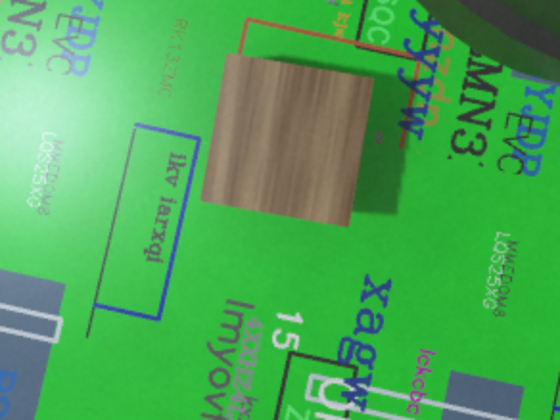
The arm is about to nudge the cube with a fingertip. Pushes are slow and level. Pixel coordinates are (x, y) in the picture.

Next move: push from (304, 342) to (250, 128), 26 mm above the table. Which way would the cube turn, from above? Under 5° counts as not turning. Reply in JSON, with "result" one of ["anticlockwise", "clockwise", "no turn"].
{"result": "clockwise"}
